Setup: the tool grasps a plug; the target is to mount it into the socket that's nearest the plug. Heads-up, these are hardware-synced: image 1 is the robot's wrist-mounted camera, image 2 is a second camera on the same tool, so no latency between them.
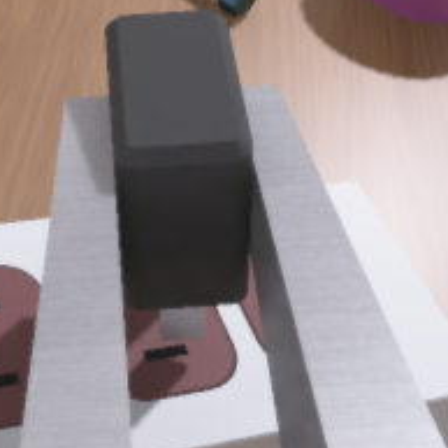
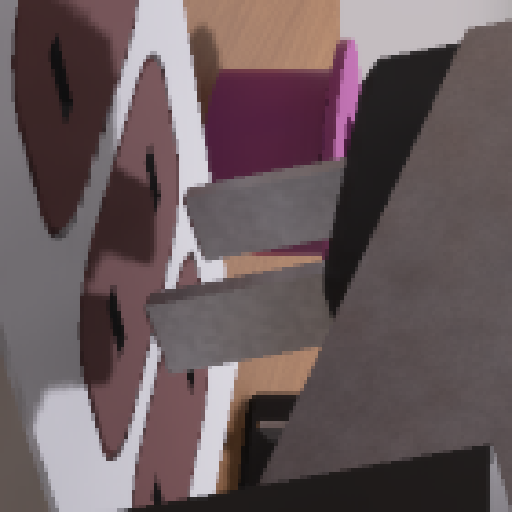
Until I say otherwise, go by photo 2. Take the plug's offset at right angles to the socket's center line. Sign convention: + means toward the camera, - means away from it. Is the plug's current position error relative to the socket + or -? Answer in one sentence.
The error is -.
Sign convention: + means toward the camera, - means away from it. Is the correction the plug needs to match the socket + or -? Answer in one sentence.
The correction is +.
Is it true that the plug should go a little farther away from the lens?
No
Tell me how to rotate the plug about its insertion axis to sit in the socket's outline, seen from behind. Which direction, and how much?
Counterclockwise, 16 degrees
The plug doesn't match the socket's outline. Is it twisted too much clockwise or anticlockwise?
clockwise
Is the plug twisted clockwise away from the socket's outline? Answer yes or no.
Yes
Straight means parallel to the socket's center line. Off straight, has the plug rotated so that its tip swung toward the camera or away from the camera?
Away from the camera
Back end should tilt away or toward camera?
away
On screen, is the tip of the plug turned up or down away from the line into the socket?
down
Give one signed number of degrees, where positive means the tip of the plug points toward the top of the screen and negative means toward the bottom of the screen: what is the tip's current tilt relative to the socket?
-10
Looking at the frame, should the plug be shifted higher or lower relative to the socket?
Higher
